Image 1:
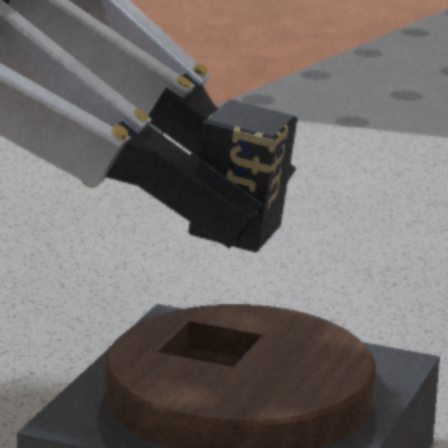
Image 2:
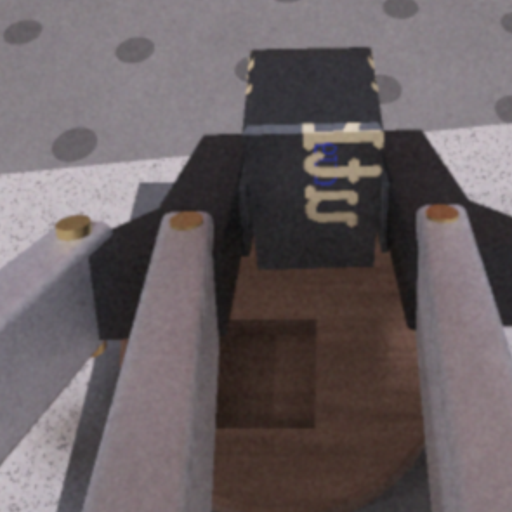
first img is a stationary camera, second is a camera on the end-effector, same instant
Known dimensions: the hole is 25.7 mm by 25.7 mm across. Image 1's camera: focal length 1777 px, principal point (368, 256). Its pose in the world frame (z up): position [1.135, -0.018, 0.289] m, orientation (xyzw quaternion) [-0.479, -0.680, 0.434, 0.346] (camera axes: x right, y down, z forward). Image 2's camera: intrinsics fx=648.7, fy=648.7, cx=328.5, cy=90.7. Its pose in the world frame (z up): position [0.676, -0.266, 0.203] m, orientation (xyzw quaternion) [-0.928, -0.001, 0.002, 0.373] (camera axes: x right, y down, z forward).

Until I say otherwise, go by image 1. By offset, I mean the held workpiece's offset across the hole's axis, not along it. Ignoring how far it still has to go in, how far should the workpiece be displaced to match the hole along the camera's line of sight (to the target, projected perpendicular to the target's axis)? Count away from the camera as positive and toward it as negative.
+16.8 mm

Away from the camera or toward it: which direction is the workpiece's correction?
Away from the camera.

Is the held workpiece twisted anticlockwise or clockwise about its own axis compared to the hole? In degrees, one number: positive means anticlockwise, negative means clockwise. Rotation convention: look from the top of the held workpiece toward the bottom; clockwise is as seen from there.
2

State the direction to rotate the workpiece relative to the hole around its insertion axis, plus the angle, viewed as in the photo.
clockwise, 2°

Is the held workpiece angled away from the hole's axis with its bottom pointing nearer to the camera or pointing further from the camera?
Further

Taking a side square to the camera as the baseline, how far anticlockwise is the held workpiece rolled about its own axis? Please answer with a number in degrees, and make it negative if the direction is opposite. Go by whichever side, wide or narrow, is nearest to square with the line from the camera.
-16
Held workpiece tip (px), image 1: (234, 232)
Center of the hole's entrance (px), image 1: (210, 343)
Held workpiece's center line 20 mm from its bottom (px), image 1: (243, 171)
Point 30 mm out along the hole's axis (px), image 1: (212, 256)
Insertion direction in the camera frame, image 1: [-0.06, 0.92, 0.38]
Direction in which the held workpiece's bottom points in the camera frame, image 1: [-0.16, 0.90, 0.41]
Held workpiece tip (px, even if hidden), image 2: (315, 225)
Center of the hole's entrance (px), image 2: (262, 370)
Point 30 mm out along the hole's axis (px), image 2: (251, 315)
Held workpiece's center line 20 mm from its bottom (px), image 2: (313, 155)
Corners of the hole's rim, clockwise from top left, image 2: (215, 319), (316, 319), (314, 428), (201, 428)
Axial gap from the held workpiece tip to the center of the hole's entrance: 45.0 mm
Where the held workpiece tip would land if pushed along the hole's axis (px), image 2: (318, 322)
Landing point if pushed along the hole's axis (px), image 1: (230, 367)

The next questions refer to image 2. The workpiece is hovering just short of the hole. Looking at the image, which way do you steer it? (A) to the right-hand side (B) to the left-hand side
B

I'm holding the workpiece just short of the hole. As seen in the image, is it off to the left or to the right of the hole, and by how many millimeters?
To the right, 14.9 mm

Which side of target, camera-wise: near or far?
Far.

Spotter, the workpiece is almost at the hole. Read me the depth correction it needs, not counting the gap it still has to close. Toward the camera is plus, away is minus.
+9.9 mm
